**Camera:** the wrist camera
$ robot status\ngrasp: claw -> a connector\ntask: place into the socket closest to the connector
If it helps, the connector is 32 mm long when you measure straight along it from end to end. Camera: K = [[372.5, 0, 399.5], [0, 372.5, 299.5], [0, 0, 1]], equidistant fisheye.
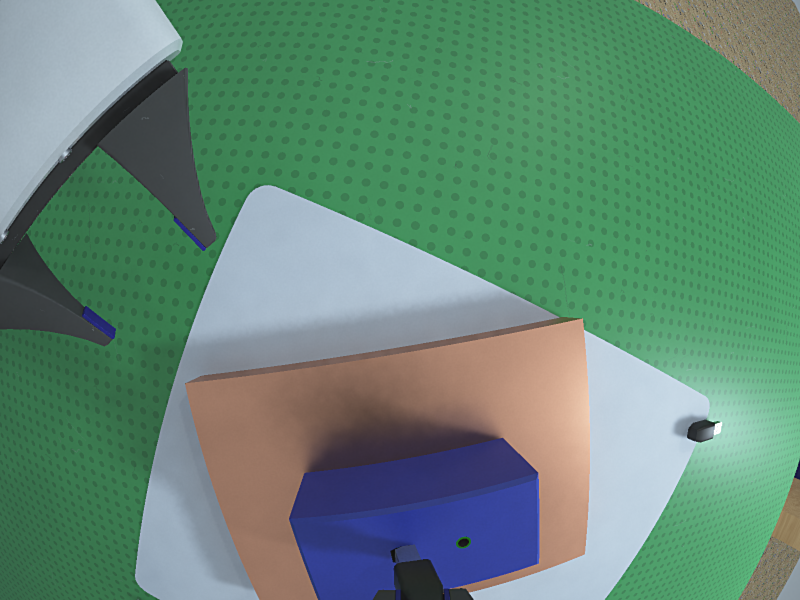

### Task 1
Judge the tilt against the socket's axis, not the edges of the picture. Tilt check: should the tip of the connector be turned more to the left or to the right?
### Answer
right

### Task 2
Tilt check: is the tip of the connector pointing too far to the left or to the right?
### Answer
left

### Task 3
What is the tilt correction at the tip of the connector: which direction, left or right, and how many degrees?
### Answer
Right, 6°

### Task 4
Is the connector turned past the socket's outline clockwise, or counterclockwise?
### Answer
clockwise

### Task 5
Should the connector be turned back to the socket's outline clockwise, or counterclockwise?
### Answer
counterclockwise

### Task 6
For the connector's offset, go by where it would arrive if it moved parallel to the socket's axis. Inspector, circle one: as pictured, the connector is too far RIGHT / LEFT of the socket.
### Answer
Right

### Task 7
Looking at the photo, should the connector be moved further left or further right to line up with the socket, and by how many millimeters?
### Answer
Further left, 1.1 mm

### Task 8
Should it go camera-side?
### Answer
No.

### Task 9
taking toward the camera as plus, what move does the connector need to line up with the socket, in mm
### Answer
-1.1 mm
